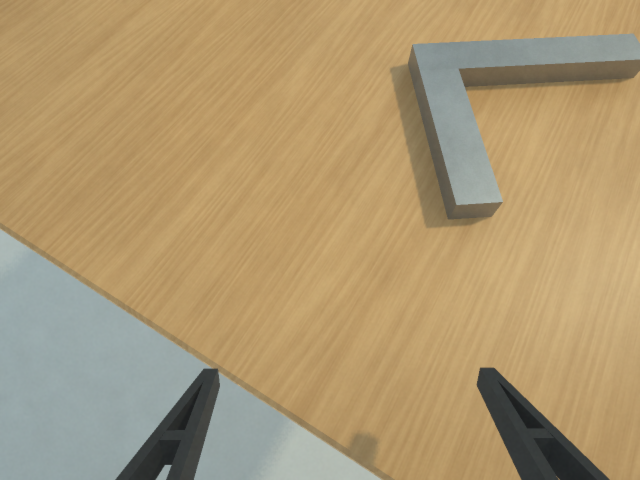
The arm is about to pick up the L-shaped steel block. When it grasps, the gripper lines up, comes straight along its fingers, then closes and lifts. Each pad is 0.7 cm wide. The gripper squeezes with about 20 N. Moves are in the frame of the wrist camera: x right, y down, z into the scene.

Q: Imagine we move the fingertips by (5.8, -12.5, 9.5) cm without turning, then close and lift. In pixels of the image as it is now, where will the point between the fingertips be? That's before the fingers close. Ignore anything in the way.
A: (444, 83)

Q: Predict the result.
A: It's held firmly, and lifts cleanly.
